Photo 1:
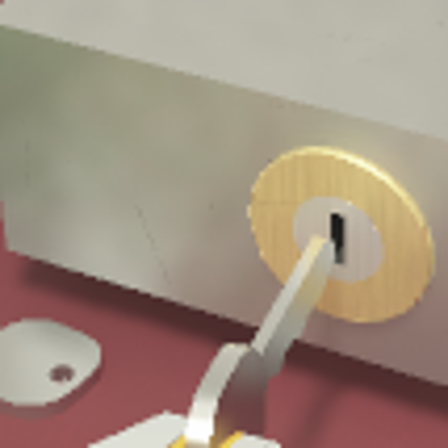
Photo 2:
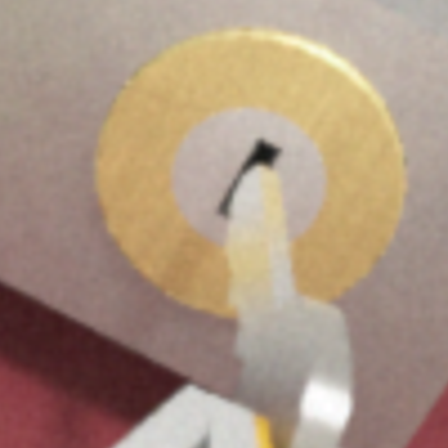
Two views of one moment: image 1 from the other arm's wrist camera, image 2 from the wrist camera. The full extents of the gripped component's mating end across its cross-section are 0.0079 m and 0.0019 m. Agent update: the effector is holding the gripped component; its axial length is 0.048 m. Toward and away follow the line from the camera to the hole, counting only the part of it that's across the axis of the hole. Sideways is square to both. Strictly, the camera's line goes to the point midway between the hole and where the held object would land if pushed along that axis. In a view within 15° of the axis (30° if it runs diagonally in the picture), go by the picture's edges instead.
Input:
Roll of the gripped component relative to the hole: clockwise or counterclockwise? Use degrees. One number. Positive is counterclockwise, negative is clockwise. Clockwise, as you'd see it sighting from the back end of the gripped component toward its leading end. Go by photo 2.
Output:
+4
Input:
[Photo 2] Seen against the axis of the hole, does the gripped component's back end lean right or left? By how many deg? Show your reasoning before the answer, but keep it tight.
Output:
Leading end at (247,191)
30 mm back along its center line: (266,368)
If it were straight, that would be at (213,347)
The difference has a component of 56.0 px right
At about 13.54 px/mm, that's 56.0 / 13.54 = 4.1 mm
Its back end leans asin(4.1 / 30) = 8° that way, so its leading end points left
Answer: right, 8°
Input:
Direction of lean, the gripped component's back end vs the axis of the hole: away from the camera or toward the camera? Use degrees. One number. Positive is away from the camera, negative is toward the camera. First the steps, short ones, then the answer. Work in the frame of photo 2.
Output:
If it were straight, the gripped component would be seen about 23° from end-on
It's seen about 26° from end-on
Its back end leans 26 - 23 = 3° away from the camera, so its leading end points toward the camera
Answer: +3
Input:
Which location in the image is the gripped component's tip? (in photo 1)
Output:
(328,249)
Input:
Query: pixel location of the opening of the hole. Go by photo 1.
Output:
(337,239)
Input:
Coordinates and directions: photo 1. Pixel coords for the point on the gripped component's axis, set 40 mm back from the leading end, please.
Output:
(224,434)
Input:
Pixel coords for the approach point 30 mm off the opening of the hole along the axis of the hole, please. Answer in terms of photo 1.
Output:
(233,364)
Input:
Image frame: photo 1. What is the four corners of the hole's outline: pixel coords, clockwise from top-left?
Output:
(330,212), (345,216), (345,266), (329,261)
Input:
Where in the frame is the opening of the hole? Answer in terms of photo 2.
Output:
(248,180)
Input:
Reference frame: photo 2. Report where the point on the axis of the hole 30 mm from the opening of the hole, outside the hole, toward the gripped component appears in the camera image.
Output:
(216,331)
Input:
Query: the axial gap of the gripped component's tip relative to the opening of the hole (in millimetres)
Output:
3.0 mm
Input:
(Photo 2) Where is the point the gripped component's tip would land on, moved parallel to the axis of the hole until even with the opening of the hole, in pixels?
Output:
(250,178)
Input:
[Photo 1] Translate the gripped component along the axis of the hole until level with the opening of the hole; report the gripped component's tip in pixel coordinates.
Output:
(337,237)
